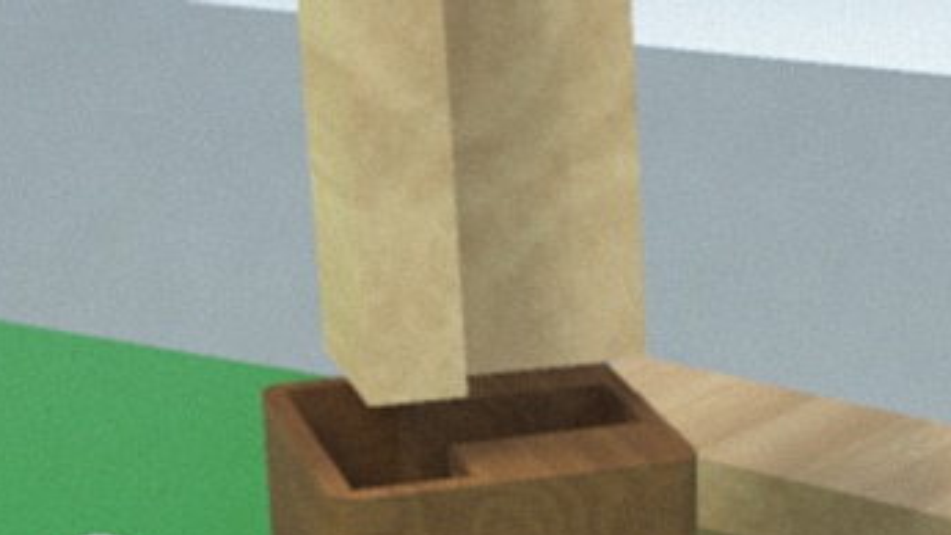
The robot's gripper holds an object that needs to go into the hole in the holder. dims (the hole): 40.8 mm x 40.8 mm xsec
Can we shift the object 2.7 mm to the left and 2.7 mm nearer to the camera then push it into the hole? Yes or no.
No. Swing the object's top 6.2° nearer to the camera, pivoting on its lower end. Turn it 3.7° anticlockwise, as seen from its top. Then make that move, and slide it straight in.
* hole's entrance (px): (471, 420)
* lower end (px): (491, 362)
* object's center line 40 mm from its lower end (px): (472, 40)
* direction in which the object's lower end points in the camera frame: [0.06, 0.94, 0.35]
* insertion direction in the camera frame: [0.03, 0.90, 0.44]
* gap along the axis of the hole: 6.8 mm
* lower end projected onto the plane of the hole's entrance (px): (492, 412)
